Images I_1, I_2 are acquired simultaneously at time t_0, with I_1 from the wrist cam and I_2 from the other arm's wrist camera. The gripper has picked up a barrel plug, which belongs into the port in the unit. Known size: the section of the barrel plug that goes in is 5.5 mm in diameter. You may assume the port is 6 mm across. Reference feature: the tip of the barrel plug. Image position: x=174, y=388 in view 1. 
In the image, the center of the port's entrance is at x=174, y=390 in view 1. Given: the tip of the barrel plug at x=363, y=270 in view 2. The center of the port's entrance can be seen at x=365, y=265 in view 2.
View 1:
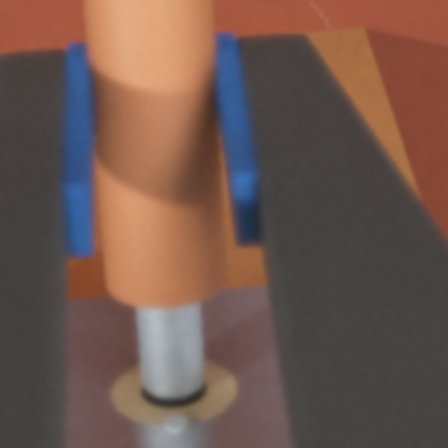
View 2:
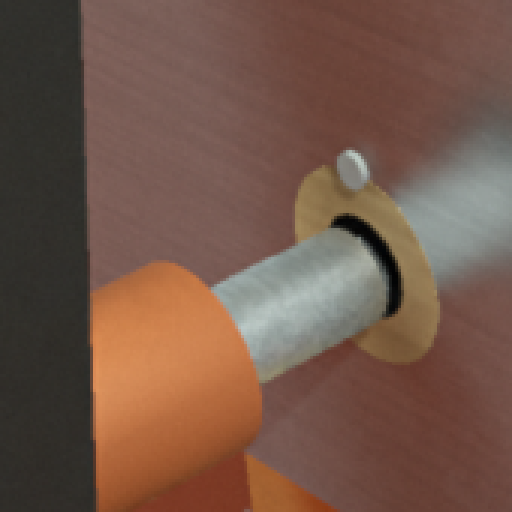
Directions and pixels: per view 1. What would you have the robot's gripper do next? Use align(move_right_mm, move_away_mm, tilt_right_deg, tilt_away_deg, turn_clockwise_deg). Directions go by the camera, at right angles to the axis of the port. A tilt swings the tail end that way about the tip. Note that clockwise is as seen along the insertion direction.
align(0.0, -0.2, 0, 0, 0)
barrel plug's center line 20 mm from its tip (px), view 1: x=160, y=185
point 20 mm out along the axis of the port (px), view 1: x=160, y=187
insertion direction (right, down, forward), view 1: [0.07, 0.90, 0.44]
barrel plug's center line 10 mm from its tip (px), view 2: x=211, y=349
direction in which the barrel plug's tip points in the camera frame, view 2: [0.78, -0.43, 0.46]
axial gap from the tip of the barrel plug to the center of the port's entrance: 0.2 mm
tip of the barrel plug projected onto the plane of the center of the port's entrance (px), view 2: x=365, y=268
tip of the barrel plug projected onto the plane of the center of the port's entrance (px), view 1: x=174, y=389
